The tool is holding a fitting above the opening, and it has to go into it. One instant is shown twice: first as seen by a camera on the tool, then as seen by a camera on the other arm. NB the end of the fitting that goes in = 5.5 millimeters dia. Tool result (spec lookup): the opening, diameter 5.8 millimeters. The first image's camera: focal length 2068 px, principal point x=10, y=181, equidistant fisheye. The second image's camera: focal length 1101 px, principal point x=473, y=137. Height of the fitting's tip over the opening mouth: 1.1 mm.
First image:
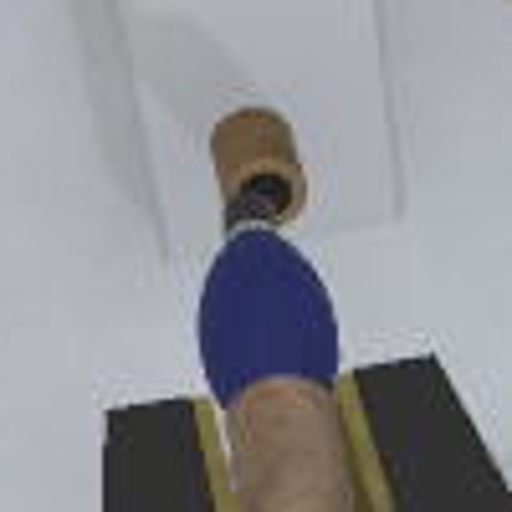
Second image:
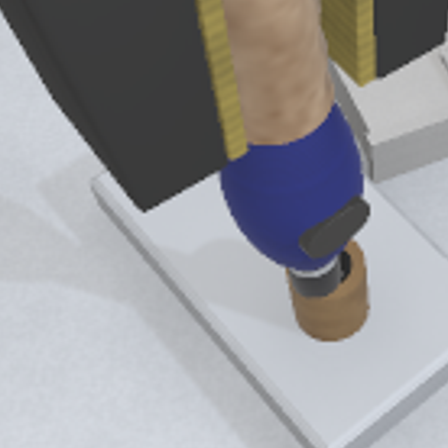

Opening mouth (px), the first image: x=264, y=195
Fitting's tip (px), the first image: x=248, y=213
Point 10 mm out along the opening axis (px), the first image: x=278, y=252
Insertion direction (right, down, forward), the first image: [-0.04, -0.55, 0.84]
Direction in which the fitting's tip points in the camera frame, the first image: [0.00, -0.55, 0.83]
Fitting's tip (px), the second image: x=316, y=276
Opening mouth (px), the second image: x=325, y=265
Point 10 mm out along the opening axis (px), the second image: x=318, y=216
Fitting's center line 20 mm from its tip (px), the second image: x=292, y=176
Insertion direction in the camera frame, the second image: [-0.03, 0.60, 0.80]
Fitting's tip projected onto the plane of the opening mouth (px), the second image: x=317, y=282
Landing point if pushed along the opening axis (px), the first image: x=247, y=207
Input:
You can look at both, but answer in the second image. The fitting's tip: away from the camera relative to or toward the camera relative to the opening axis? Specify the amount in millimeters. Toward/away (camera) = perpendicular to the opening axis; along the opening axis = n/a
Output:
1.9 mm toward
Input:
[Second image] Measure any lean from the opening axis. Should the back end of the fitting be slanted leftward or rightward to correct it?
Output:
It should be slanted rightward.
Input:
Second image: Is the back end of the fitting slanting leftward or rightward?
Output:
It slants leftward.
